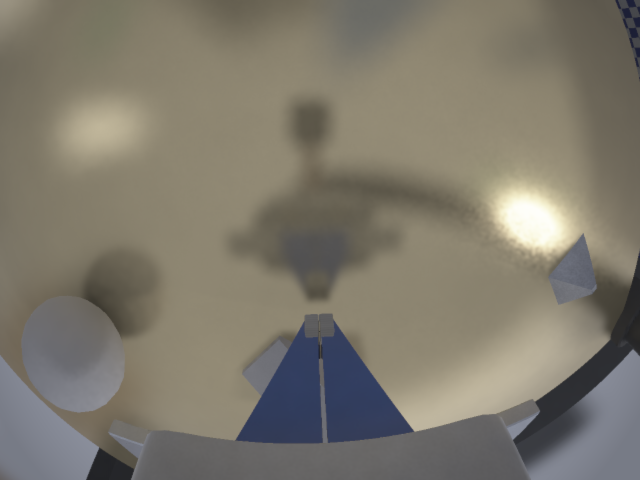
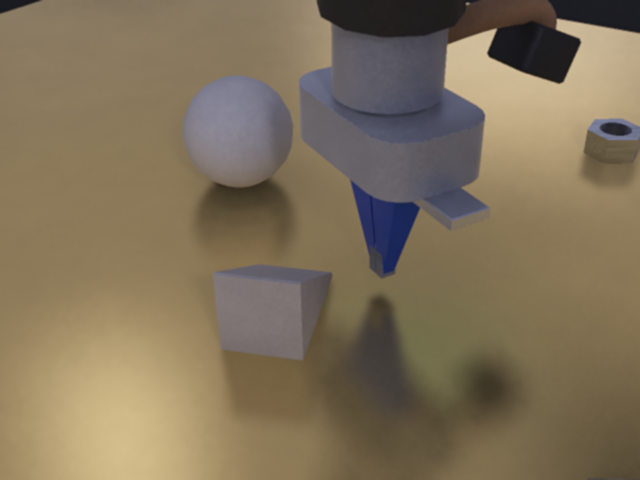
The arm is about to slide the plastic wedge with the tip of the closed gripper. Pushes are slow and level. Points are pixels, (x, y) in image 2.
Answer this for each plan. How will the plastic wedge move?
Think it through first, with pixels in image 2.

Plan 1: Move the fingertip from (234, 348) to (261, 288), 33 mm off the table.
Center of mass: (273, 299)
The line of the push goes through the center of mass.
That leaves almost no lever to turn it.
Answer: It slides along with almost no turn.
